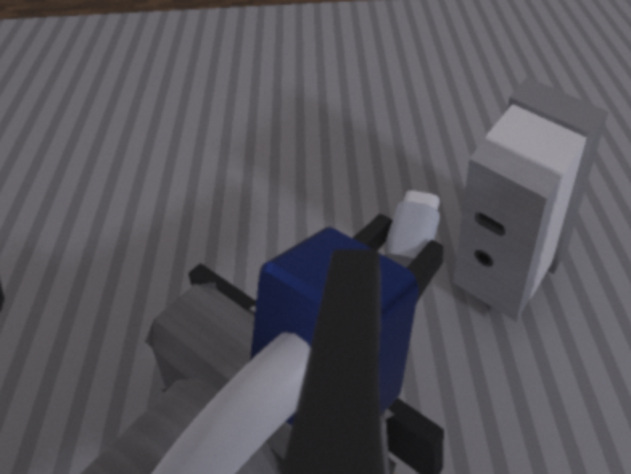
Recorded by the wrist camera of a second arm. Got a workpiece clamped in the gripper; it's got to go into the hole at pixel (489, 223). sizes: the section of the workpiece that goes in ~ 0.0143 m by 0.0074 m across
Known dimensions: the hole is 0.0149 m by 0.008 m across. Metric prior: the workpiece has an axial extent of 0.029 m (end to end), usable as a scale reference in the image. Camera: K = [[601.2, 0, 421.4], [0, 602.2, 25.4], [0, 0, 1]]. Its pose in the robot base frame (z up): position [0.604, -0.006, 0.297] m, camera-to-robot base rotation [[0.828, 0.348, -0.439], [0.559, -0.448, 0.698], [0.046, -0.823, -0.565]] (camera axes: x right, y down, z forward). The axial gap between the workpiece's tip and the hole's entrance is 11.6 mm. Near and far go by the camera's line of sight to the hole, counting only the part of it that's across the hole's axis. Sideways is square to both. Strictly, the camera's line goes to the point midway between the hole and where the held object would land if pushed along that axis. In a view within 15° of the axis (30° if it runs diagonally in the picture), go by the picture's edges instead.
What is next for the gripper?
Swing the workpiece's back end 21 degrees left and 5 degrees towards the camera, pivoting on its leading end. Turn it 7 degrees clockwise, as seen from its back end. Shift the workpiece 29 mm right. Then slide it straight in.
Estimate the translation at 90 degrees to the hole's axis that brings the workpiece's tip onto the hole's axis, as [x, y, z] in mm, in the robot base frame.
[27.0, 0.0, -9.5]
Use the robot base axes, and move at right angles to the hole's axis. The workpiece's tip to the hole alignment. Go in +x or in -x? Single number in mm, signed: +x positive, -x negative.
+27
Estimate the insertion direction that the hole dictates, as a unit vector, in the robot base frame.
[0.00, 1.00, 0.00]
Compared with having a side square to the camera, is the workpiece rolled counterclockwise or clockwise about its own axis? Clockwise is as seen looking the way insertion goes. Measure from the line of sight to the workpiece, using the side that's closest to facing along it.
counterclockwise
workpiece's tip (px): x=423, y=196
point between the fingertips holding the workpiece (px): x=411, y=236
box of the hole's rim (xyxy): [474, 211, 505, 236]
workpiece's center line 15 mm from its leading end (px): x=413, y=229
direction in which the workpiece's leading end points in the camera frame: [0.27, -0.69, 0.67]
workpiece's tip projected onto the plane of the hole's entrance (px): x=437, y=179
